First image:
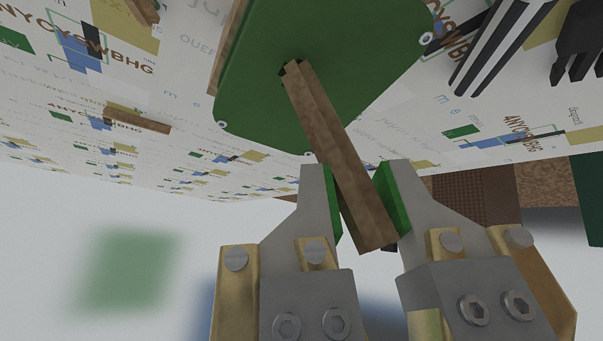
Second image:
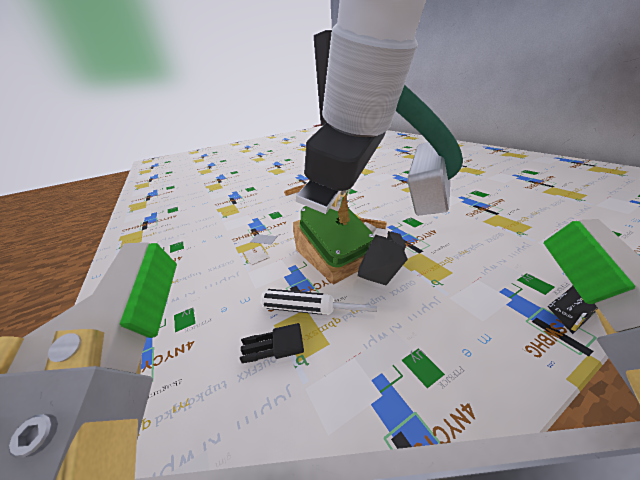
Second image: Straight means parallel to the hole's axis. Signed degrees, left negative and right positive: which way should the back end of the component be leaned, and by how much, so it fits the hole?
+13°
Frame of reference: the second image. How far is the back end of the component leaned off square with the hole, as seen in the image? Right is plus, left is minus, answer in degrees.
-13°
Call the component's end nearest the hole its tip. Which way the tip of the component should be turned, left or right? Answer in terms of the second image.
It should be turned to the left.
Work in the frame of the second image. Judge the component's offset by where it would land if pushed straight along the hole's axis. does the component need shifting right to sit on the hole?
no
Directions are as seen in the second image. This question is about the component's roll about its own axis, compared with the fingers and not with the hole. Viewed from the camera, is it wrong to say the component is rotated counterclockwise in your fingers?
No
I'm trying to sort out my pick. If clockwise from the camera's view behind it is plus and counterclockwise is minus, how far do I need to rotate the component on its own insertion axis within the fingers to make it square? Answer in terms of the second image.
31°
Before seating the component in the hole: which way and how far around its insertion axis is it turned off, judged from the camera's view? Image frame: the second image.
clockwise 26°
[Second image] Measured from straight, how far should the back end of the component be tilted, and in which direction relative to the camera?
14°, away from the camera
